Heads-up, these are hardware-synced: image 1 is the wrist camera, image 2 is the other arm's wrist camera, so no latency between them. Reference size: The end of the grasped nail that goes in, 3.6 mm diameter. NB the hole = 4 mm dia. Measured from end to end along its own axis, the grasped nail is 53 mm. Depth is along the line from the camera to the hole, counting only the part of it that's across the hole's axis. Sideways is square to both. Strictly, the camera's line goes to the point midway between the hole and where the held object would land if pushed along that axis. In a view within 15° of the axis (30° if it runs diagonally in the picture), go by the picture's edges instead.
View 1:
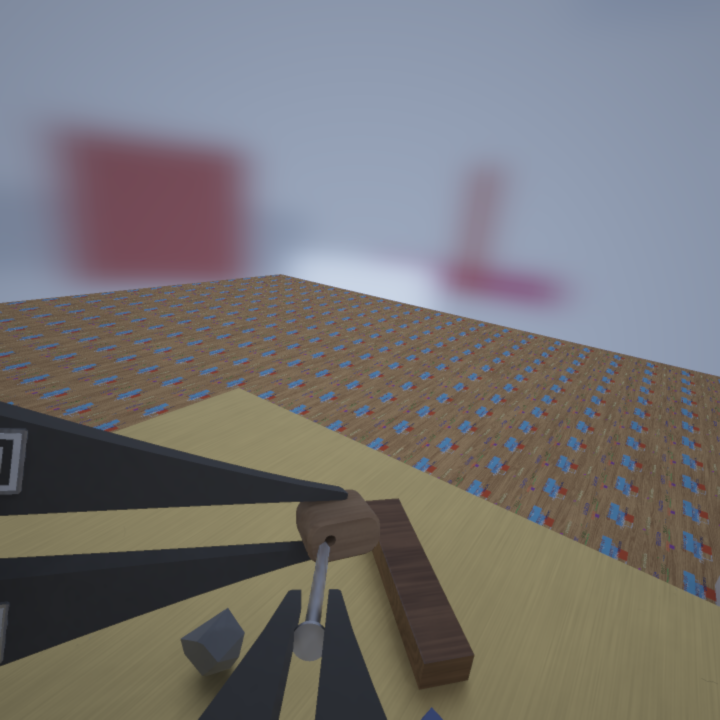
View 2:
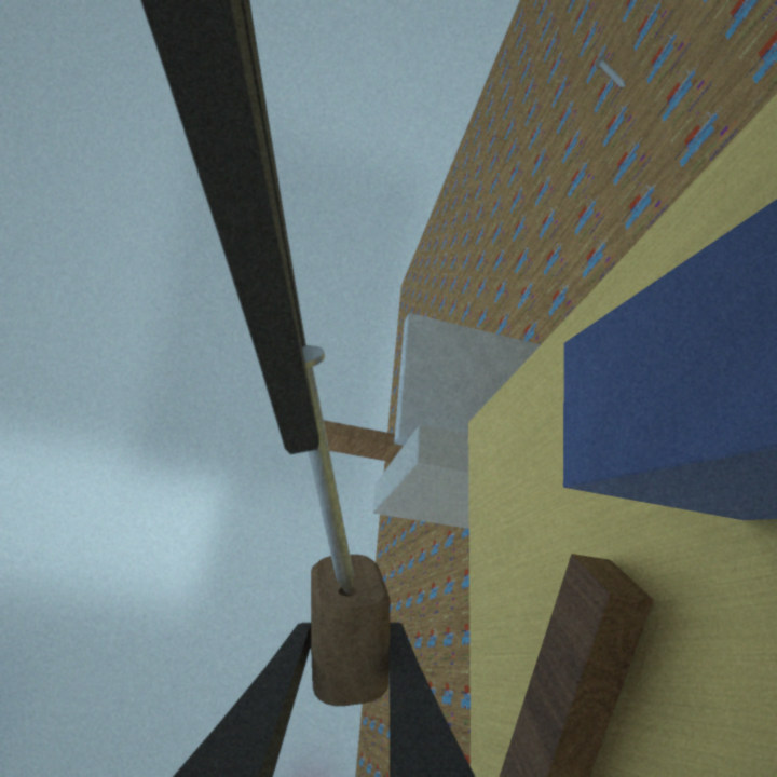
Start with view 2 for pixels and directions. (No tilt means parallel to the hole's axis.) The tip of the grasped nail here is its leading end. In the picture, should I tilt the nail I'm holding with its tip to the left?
Yes
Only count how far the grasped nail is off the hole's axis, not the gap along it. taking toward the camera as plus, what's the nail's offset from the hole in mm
+1.9 mm
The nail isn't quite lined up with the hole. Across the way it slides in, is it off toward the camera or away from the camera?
toward
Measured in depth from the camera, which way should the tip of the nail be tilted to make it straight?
Toward the camera
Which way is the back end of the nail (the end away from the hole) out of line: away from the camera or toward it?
Toward it
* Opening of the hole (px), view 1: [330, 540]
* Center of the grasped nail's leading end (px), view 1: [325, 542]
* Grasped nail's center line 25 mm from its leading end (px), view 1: [319, 578]
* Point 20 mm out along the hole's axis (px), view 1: [349, 577]
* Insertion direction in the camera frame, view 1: [-0.35, -0.16, 0.92]
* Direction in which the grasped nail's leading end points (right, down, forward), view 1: [-0.02, 0.02, 1.00]
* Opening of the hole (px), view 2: [347, 591]
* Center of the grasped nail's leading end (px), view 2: [348, 594]
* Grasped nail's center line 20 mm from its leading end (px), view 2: [333, 518]
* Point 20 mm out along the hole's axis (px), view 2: [348, 497]
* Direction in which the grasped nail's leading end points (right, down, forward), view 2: [0.11, 0.89, 0.43]
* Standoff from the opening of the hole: 0.3 mm
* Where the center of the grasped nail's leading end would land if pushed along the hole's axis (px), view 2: [348, 595]
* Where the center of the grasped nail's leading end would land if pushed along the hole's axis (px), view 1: [324, 542]
